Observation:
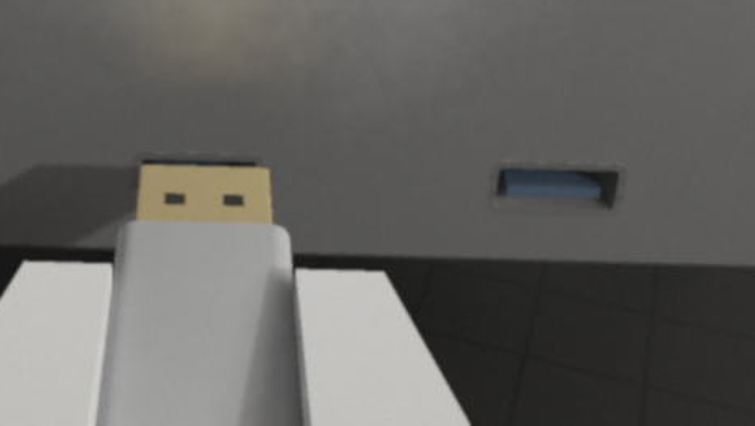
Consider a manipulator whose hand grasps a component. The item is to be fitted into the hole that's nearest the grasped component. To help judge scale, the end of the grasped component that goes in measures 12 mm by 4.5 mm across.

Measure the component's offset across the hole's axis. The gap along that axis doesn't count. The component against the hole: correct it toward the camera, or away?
away
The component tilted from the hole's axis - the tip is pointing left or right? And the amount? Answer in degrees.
0 degrees
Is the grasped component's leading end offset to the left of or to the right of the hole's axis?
Right
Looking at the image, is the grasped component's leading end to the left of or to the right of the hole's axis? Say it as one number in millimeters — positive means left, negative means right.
-1
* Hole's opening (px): (197, 179)
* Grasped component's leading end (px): (204, 185)
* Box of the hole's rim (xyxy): [139, 158, 257, 200]
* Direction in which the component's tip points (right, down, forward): [0.04, -0.43, 0.90]
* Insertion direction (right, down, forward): [0.04, -0.43, 0.90]
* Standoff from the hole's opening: 12 mm
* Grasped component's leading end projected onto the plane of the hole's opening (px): (205, 121)
